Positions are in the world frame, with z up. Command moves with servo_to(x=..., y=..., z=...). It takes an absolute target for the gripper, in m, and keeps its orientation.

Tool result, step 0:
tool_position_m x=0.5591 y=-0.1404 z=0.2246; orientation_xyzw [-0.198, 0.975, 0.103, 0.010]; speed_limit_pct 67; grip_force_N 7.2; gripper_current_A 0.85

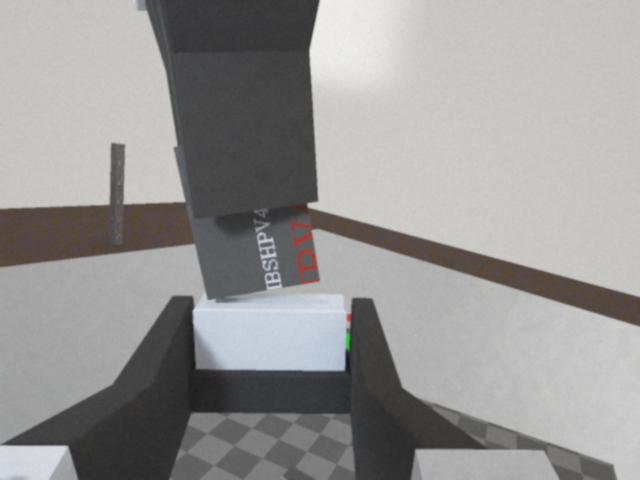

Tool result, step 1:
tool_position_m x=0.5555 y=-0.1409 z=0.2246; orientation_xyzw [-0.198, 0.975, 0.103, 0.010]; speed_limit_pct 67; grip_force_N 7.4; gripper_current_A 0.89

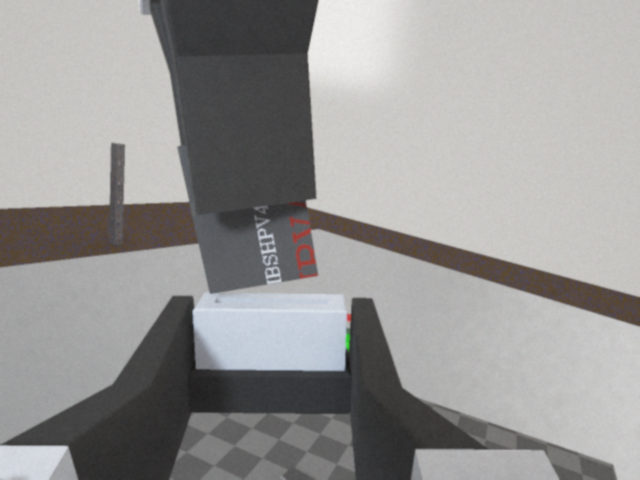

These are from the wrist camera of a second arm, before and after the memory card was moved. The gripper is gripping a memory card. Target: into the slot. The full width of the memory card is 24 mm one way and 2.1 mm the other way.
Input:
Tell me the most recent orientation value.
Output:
[-0.198, 0.975, 0.103, 0.010]
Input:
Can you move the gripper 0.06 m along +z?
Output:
servo_to(x=0.5555, y=-0.1409, z=0.2846)
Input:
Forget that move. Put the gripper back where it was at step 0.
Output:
servo_to(x=0.5591, y=-0.1404, z=0.2246)
